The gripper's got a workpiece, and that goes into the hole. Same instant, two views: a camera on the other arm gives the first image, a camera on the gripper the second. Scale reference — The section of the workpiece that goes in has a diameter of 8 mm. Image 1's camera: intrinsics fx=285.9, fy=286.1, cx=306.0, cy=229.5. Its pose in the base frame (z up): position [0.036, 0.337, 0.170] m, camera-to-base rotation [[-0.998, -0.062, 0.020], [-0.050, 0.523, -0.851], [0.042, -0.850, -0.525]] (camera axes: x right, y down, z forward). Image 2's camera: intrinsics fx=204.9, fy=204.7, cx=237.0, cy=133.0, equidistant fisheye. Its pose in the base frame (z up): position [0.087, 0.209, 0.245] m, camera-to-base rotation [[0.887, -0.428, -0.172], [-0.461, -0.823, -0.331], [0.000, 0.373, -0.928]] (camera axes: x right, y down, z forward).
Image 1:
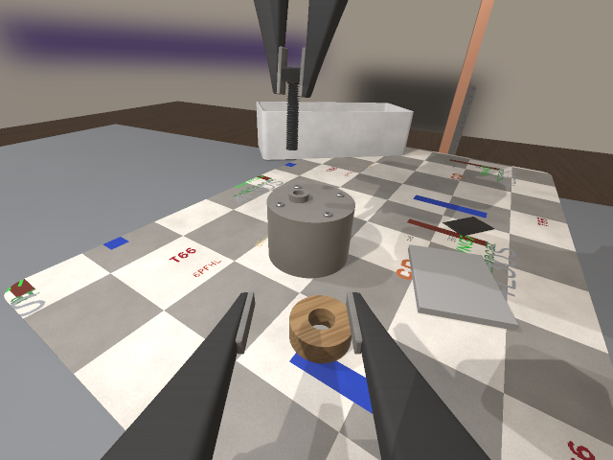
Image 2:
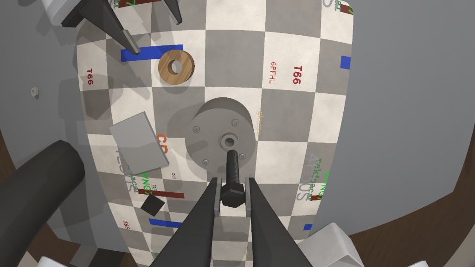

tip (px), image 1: (291, 149)
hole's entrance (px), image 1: (298, 192)
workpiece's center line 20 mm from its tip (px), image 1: (292, 116)
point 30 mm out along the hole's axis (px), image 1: (300, 151)
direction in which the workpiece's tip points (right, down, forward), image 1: [-0.05, 0.88, 0.46]
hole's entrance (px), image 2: (229, 142)
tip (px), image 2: (232, 154)
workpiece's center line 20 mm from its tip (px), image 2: (232, 170)
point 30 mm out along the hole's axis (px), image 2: (228, 159)
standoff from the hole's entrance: 31.9 mm
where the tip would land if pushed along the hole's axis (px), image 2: (233, 136)
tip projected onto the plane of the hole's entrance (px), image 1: (291, 194)
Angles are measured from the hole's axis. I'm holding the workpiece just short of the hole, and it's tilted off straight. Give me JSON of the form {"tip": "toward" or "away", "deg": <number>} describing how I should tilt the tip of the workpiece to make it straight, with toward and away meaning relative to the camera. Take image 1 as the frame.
{"tip": "away", "deg": 4.1}
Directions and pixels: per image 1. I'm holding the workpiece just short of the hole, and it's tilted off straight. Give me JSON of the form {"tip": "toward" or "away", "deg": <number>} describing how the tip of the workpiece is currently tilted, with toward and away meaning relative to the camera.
{"tip": "toward", "deg": 4.1}
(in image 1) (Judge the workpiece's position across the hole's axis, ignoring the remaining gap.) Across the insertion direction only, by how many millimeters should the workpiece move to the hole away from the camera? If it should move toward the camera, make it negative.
+2.8 mm
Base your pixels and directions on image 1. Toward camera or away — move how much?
2.8 mm away from the camera.
